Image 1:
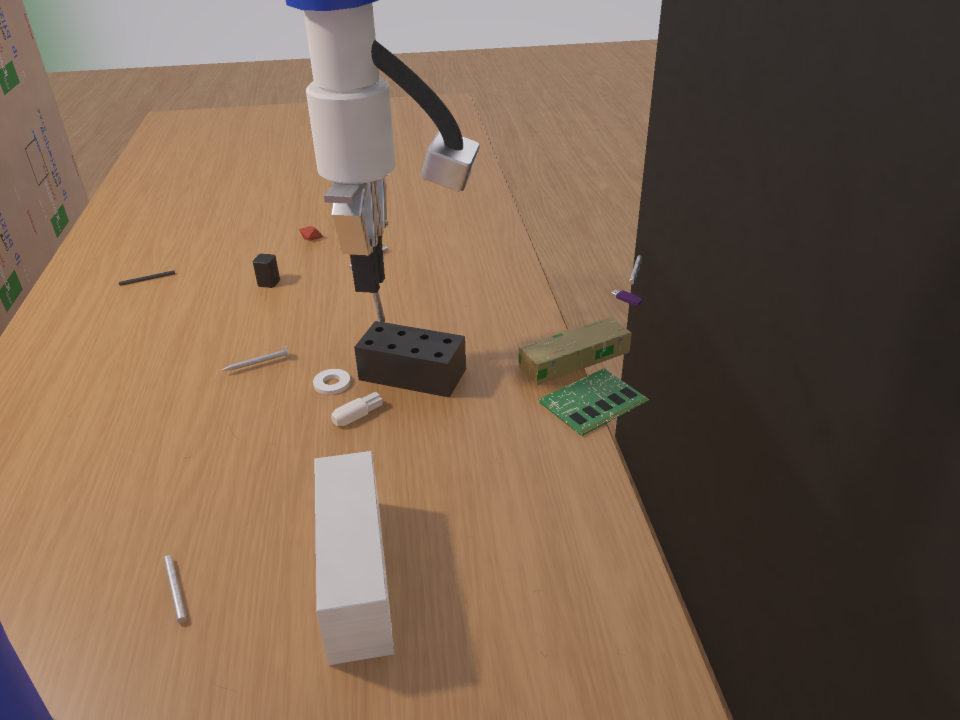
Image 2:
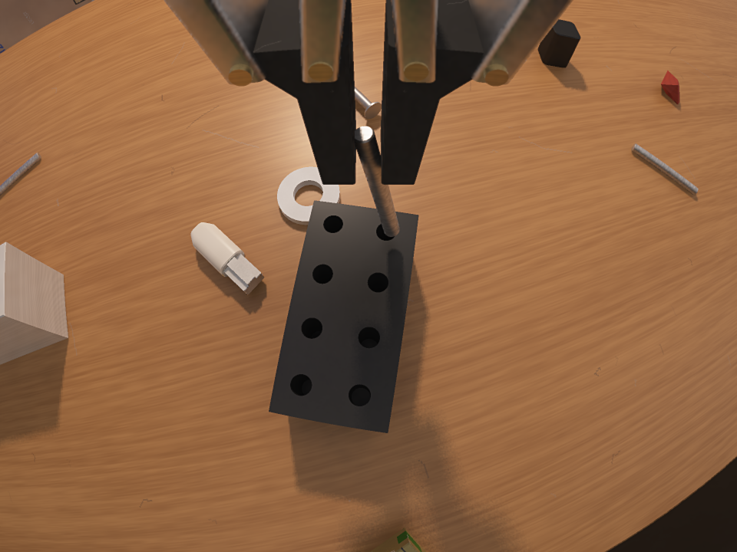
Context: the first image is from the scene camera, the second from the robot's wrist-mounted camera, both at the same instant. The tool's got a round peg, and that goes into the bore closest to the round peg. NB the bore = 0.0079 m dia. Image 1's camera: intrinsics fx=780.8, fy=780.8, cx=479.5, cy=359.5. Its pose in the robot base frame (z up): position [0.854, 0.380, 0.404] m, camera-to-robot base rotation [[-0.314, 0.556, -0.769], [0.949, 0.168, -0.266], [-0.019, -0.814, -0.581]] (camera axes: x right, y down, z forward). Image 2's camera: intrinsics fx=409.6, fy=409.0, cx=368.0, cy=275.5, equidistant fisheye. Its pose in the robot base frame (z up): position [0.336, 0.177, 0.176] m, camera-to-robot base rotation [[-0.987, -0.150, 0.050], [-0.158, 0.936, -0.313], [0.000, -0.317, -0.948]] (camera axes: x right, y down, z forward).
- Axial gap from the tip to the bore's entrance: 7.7 mm
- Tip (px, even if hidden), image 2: (391, 230)
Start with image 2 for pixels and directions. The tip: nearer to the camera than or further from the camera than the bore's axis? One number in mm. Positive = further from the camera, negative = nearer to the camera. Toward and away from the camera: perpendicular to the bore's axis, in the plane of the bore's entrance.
-2.7
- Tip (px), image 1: (382, 321)
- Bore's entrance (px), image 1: (379, 329)
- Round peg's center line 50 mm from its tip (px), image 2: (366, 146)
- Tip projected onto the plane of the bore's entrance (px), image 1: (383, 328)
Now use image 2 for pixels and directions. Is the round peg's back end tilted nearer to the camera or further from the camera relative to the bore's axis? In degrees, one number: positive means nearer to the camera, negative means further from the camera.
-1
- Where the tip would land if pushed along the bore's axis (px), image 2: (390, 238)
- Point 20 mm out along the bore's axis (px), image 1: (377, 310)
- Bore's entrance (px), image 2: (386, 231)
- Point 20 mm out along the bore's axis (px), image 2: (388, 207)
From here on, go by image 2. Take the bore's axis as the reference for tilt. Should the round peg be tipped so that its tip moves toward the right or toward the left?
Its tip should move toward the left.
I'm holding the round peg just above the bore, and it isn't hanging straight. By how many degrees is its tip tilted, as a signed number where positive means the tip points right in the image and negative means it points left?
11°
